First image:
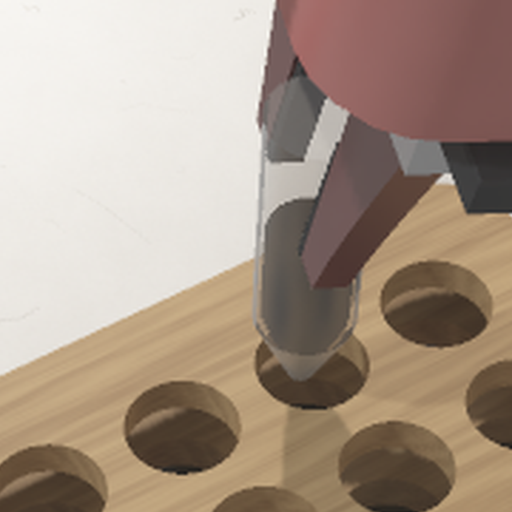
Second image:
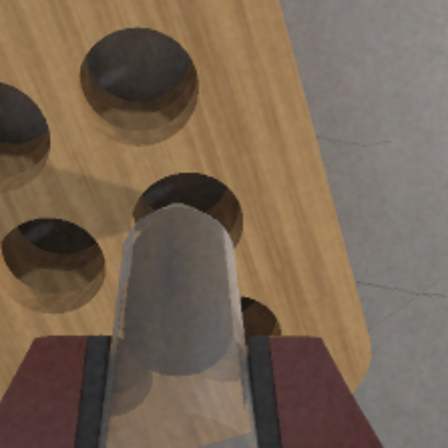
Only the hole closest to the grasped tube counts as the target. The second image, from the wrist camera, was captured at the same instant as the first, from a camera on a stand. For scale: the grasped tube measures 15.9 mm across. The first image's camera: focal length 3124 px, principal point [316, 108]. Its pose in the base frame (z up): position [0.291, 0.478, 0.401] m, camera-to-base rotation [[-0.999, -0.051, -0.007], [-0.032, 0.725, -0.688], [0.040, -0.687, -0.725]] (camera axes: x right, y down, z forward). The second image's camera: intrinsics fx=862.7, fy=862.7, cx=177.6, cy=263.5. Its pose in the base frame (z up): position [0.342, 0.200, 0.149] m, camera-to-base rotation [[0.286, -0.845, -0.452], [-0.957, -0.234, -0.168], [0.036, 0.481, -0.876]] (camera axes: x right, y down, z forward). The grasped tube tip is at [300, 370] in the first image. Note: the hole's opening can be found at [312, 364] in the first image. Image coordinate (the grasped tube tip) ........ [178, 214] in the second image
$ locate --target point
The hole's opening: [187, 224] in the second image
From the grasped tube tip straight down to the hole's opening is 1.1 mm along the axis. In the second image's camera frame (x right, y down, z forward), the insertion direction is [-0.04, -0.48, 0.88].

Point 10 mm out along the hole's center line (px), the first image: [314, 322]
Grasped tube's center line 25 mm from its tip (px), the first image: [308, 268]
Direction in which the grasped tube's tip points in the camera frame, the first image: [-0.05, 0.66, 0.75]
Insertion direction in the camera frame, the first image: [-0.04, 0.69, 0.73]
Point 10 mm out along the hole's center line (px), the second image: [190, 254]
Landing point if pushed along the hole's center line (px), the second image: [177, 211]
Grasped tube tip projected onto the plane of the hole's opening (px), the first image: [299, 374]

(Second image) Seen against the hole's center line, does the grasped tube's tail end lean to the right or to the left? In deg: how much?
2° left

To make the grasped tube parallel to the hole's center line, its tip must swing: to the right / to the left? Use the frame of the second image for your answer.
Left

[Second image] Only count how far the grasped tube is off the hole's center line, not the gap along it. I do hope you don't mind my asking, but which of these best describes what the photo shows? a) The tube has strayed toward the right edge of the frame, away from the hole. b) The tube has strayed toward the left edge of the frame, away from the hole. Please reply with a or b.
b

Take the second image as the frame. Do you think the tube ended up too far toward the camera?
Yes

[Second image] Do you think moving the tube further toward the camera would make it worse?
Yes

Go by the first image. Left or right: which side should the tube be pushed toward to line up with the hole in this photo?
right
